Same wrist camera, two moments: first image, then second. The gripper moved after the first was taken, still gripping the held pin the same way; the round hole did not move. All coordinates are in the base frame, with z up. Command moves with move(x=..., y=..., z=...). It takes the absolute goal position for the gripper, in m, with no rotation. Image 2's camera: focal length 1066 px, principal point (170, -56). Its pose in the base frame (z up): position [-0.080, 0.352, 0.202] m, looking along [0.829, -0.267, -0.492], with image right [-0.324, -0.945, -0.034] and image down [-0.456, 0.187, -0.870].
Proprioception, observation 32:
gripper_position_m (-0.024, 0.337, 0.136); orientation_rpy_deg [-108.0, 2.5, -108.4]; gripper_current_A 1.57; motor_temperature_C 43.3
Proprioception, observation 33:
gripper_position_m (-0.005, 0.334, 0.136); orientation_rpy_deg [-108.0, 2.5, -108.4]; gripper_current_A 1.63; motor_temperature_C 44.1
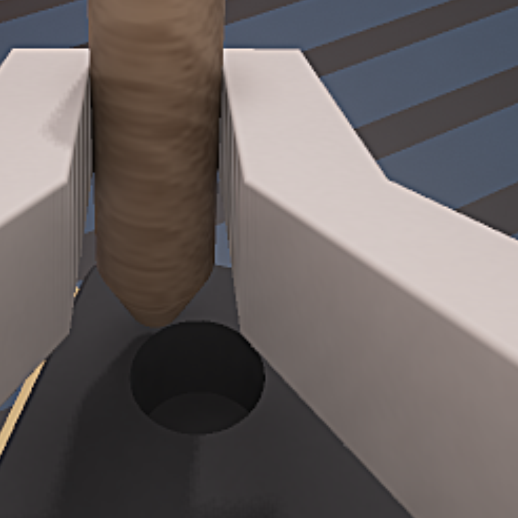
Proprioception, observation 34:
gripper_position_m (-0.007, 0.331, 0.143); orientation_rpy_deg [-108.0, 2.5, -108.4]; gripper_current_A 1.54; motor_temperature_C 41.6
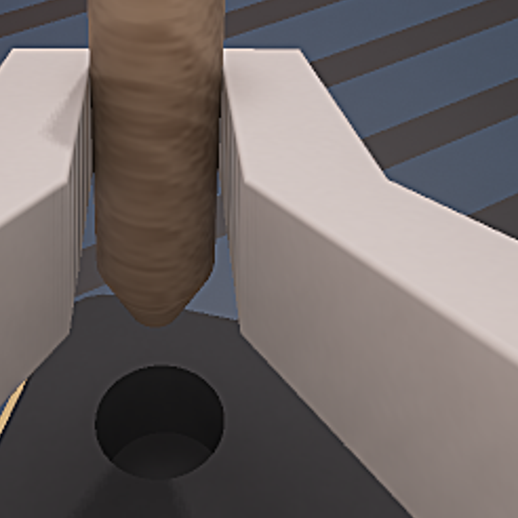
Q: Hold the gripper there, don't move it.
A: move(x=-0.007, y=0.331, z=0.143)
